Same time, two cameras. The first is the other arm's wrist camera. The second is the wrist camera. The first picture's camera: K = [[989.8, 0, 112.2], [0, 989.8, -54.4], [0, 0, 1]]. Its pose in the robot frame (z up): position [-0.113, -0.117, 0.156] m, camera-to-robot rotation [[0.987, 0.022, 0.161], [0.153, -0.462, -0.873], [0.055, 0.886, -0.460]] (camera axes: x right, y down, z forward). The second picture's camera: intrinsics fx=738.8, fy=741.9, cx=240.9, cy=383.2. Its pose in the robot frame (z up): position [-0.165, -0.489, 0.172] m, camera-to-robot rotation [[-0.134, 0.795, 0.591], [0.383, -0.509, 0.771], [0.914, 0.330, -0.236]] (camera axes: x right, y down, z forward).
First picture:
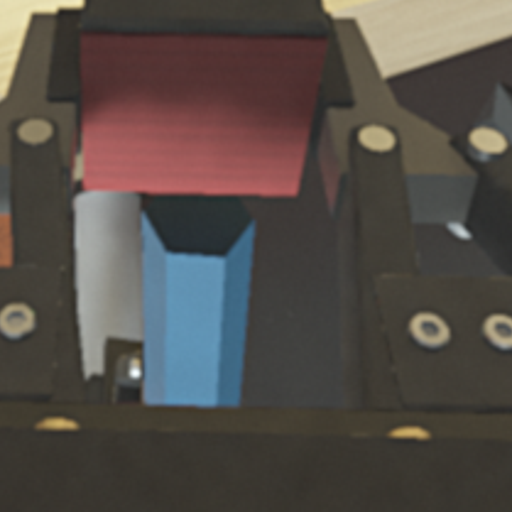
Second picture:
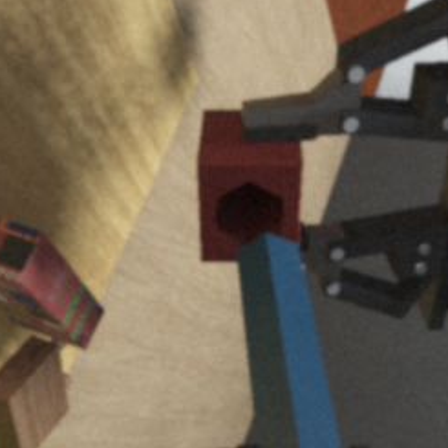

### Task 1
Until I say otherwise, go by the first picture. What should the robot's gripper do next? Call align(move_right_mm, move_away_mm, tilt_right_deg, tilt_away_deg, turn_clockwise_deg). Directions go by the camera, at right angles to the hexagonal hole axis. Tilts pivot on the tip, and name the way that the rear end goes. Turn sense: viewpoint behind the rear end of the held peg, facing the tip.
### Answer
align(-3.6, 5.3, -2, 5, 5)
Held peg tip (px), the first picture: (198, 216)
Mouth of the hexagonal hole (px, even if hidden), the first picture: (186, 119)
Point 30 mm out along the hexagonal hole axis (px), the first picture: (178, 218)
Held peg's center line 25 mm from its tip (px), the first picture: (195, 298)
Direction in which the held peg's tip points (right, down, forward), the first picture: [-0.03, -0.82, -0.58]
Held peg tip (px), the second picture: (268, 262)
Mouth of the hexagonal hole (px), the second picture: (249, 216)
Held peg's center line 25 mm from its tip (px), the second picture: (276, 317)
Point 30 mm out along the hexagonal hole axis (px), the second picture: (248, 271)
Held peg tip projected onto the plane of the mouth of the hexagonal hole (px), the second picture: (267, 225)
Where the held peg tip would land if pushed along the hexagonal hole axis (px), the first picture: (205, 145)
